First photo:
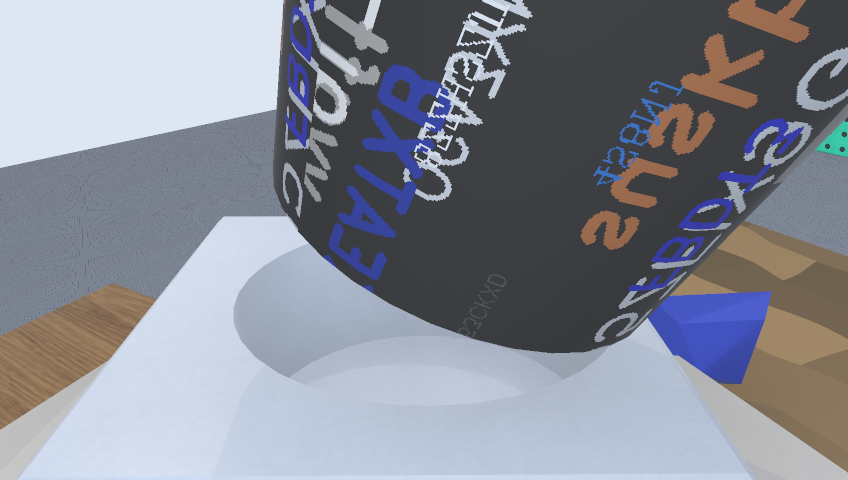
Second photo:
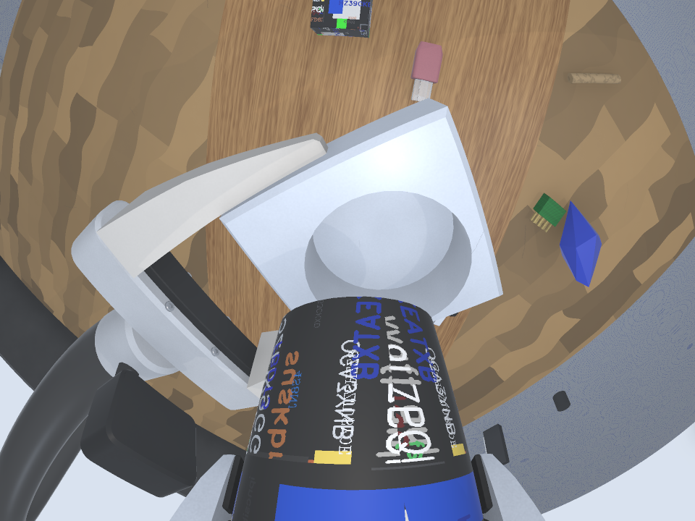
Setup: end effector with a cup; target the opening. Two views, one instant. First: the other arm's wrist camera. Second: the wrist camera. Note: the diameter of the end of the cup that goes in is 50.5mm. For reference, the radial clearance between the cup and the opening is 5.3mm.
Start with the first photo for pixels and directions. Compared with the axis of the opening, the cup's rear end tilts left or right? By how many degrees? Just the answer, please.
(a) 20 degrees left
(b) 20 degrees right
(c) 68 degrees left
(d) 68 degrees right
b

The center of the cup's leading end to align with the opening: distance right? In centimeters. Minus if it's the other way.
-0.6

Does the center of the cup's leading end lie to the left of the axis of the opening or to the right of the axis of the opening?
right

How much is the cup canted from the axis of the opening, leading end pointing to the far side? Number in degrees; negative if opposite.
+8

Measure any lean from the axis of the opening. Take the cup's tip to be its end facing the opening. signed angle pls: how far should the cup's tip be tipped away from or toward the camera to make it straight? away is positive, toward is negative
-8°

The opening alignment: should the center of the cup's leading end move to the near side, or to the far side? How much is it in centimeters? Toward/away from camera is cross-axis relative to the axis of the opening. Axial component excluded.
far side, 1.5 cm

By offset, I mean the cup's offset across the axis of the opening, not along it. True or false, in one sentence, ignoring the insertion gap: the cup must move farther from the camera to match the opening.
True, it must move farther from the camera.
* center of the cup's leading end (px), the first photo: (466, 215)
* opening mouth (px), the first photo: (426, 291)
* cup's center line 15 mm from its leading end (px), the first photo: (512, 111)
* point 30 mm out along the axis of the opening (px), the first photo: (426, 107)
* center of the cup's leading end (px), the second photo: (356, 331)
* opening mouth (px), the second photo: (389, 270)
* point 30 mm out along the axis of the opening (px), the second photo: (398, 332)
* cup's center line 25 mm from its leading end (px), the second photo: (357, 405)
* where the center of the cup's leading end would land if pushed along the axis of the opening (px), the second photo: (356, 294)
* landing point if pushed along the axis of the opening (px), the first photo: (462, 340)
